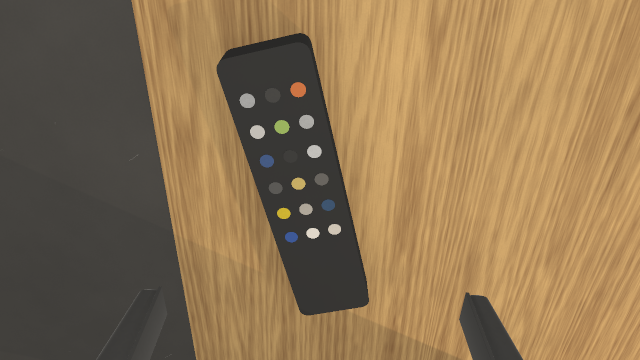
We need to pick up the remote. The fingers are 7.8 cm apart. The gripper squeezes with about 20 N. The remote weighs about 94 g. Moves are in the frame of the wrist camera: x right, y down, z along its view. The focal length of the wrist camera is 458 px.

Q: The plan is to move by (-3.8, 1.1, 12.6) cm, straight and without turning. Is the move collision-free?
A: Yes.
